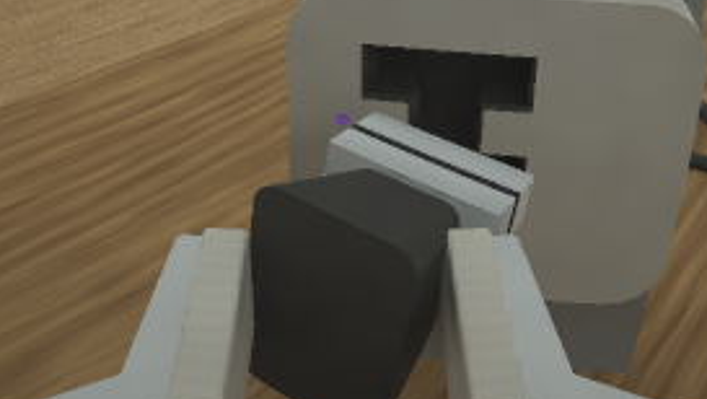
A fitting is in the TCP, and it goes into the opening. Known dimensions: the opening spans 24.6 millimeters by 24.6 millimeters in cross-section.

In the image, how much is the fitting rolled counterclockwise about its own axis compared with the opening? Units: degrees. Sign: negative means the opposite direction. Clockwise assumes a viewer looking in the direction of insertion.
-7
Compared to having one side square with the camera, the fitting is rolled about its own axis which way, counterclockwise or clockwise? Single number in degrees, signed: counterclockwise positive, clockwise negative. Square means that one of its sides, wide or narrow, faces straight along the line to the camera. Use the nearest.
28
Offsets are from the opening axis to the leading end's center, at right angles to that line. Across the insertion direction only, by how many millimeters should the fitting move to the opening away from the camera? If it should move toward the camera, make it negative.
-5.1 mm
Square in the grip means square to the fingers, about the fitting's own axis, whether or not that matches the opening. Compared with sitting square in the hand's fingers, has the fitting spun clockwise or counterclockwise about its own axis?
clockwise
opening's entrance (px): [444, 128]
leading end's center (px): [439, 213]
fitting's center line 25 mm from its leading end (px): [340, 303]
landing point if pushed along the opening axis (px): [450, 158]
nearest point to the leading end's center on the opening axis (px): [432, 181]
